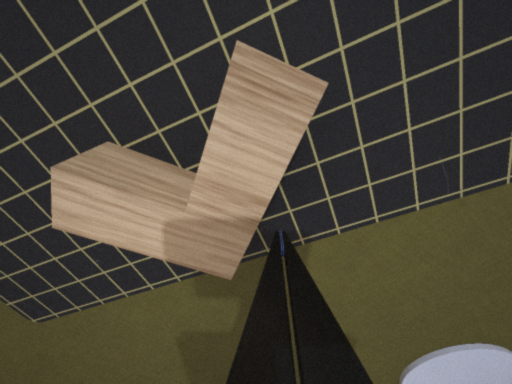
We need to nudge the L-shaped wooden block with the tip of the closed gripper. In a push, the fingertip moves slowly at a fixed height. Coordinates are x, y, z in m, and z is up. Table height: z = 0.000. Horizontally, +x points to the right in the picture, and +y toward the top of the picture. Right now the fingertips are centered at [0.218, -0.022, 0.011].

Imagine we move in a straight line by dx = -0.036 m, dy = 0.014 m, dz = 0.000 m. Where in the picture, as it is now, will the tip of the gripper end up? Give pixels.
[210, 210]

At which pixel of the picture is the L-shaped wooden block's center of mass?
[200, 182]

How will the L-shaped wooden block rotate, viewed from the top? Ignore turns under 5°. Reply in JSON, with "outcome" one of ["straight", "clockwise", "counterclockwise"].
{"outcome": "clockwise"}

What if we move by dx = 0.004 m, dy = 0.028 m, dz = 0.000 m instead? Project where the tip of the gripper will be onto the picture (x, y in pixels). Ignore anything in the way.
[291, 185]

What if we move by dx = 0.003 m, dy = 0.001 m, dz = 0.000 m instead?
[286, 232]
